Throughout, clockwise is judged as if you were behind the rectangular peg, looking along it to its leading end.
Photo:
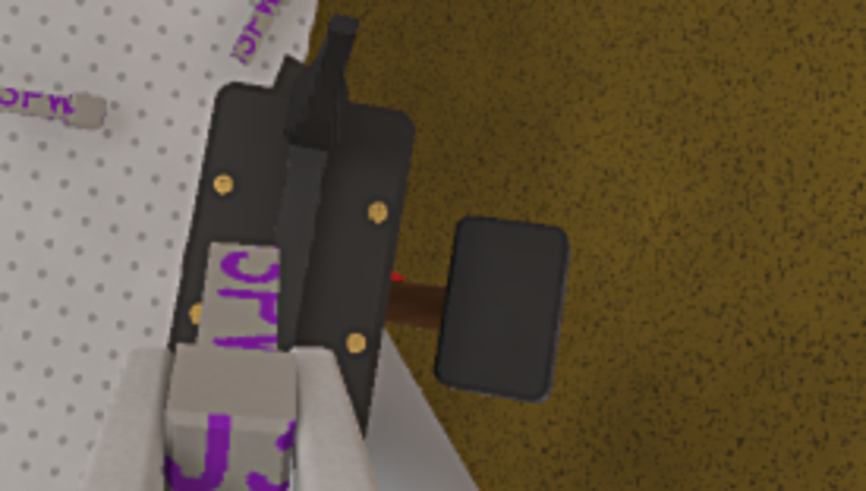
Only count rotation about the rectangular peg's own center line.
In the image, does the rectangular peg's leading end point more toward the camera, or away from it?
Away
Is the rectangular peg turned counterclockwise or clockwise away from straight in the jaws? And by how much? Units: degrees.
Clockwise, 4.0 degrees
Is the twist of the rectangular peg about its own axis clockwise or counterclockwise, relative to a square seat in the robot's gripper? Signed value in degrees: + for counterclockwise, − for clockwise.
-4.0
